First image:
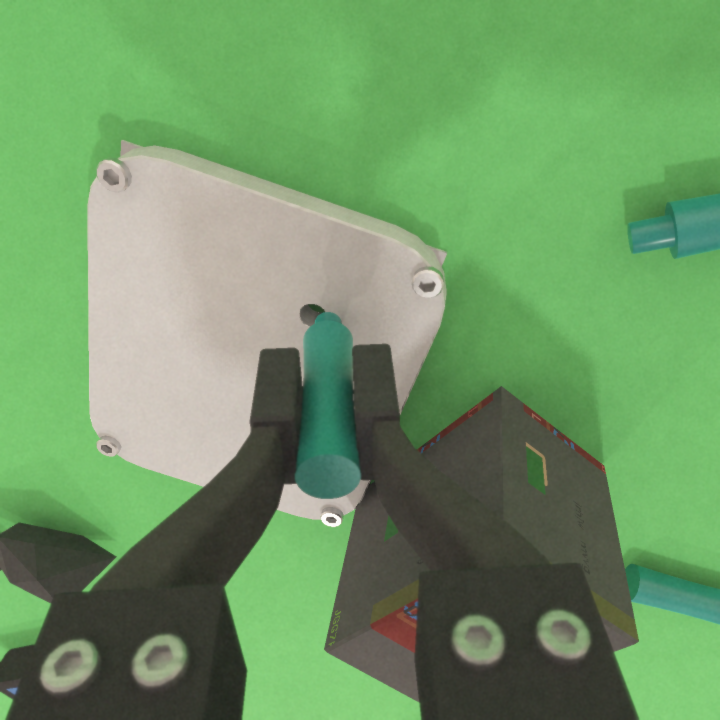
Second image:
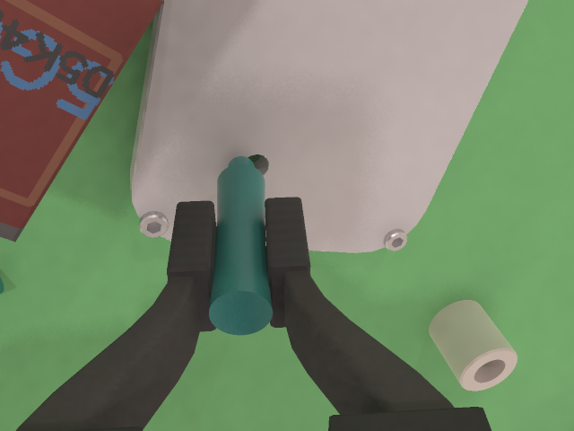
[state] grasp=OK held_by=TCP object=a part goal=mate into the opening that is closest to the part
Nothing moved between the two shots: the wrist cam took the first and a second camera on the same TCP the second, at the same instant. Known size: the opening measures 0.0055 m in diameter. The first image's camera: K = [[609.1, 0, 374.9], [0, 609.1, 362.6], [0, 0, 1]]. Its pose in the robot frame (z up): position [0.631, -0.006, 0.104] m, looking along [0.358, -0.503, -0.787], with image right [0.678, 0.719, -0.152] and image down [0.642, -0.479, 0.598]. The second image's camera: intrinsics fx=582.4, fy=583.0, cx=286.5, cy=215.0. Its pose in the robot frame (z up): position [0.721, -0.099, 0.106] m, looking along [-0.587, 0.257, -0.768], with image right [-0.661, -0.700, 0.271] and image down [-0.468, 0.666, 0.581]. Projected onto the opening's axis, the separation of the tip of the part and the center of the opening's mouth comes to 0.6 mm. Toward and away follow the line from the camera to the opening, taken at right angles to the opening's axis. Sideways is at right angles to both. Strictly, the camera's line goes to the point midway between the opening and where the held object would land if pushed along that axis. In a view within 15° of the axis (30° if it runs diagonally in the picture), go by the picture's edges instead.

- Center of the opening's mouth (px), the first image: (313,316)
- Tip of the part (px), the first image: (328,322)
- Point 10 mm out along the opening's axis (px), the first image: (300,345)
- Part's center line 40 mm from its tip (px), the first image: (328,476)
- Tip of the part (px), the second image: (241,166)
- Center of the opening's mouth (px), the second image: (255,166)
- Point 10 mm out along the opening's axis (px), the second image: (267,193)
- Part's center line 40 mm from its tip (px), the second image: (240,312)
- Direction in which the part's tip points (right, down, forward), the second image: [-0.06, -0.60, 0.80]
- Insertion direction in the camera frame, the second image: [-0.27, -0.58, 0.77]
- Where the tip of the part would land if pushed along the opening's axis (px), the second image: (240,165)
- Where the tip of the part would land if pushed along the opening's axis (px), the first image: (328,321)
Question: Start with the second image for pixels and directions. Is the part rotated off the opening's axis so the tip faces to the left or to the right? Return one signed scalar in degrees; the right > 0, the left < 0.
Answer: 12
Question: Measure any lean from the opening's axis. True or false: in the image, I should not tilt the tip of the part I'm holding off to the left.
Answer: False
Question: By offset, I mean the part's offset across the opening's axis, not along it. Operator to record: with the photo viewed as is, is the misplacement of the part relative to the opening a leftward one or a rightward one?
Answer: Leftward
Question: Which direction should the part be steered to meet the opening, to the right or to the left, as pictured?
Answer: It should be steered to the right.
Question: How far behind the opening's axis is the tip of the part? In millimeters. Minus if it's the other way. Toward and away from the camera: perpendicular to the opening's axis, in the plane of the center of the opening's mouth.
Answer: -1.7
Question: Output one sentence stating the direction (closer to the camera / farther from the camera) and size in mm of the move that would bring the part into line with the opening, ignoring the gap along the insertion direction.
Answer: Move it 1.7 mm farther from the camera.
